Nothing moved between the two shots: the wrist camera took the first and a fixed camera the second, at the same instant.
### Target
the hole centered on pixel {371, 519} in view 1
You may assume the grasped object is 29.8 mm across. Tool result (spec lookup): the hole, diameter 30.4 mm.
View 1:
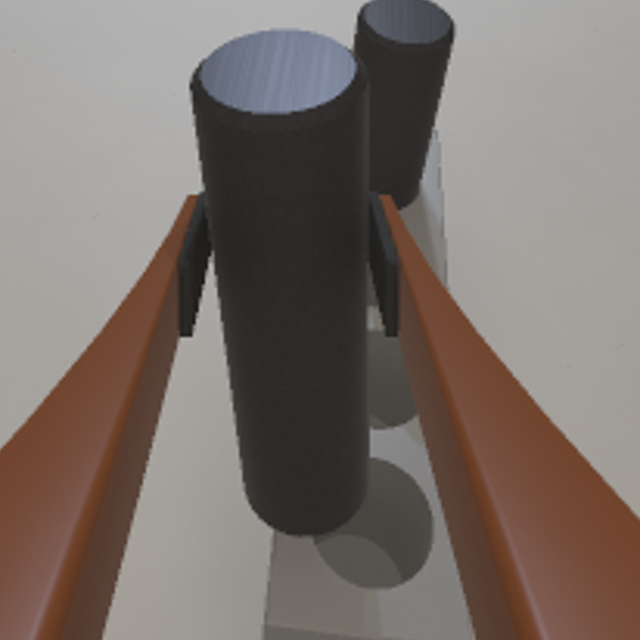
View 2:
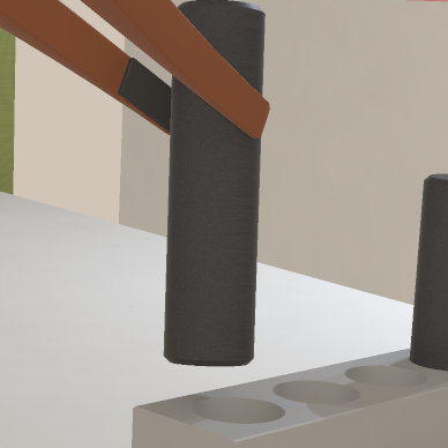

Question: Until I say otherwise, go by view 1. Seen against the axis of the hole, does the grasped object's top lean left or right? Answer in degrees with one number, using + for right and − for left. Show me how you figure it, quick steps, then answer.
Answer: Lower end at (306, 477)
50 mm back along its center line: (296, 336)
If it were straight, that would be at (325, 359)
The difference has a component of 34.3 px left
At about 4.93 px/mm, that's 34.3 / 4.93 = 7.0 mm
Its top leans asin(7.0 / 50) = 8° that way, so its lower end points right
So: -8
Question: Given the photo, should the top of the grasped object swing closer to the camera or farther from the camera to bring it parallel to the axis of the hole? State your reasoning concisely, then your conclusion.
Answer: Lower end at (306, 477)
50 mm back along its center line: (296, 336)
If it were straight, that would be at (325, 359)
The difference has a component of 17.0 px farther from the camera
At about 4.36 px/mm, that's 17.0 / 4.36 = 3.9 mm
Its top leans asin(3.9 / 50) = 4° that way, so its lower end points closer to the camera
So: Closer
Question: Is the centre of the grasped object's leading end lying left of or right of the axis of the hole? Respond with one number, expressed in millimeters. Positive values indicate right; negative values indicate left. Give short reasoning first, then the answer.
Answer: Lower end at (306, 477), hole at (371, 519)
Gap along the axis ≈ 11.7 mm
Pushed straight in, it lands at (302, 500)
Its miss has a component of 71.5 px left
Scale that way ≈ 4.17 px/mm
Offset = 71.5 / 4.17 = 17.1 mm
So: -17.1
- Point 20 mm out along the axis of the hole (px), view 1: (382, 480)
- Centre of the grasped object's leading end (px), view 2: (208, 362)
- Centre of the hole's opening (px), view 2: (238, 410)
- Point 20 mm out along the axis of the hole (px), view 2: (241, 349)
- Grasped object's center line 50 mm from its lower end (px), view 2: (213, 210)
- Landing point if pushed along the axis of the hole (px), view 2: (206, 397)
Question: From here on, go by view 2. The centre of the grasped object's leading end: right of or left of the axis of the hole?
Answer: Left
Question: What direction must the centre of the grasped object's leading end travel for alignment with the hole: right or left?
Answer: Right
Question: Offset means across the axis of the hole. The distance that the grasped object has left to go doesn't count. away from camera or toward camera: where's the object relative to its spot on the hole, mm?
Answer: away from camera, 13.6 mm
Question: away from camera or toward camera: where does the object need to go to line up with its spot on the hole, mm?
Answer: toward camera, 13.6 mm
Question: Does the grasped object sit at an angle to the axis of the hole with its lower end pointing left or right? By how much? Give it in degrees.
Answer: Right, 1°
